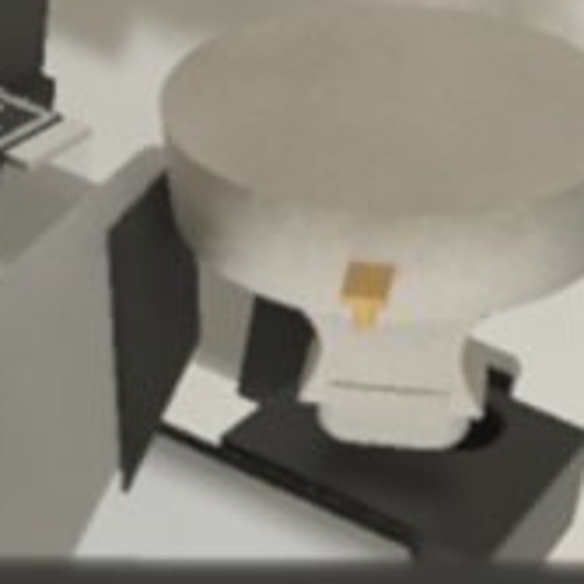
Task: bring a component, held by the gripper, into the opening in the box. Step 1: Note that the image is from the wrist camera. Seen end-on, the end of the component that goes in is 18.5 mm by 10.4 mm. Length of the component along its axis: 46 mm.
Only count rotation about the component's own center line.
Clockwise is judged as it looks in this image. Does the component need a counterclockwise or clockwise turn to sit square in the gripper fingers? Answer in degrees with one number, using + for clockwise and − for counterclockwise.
-7
